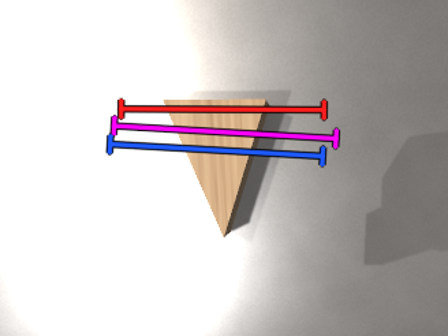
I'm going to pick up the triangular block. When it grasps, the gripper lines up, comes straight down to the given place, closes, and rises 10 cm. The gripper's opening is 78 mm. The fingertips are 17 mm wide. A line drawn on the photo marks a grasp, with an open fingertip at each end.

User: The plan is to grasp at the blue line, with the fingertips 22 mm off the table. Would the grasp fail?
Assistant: Yes
